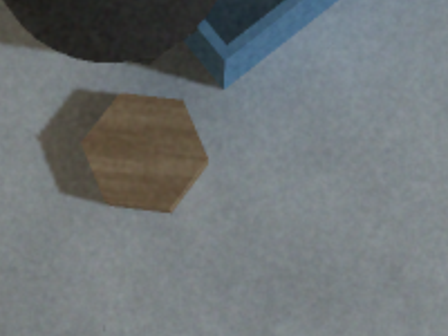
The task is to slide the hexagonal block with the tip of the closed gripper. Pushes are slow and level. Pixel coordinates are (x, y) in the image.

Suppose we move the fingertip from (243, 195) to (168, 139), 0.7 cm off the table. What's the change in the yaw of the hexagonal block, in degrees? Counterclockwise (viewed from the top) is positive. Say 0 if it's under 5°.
32
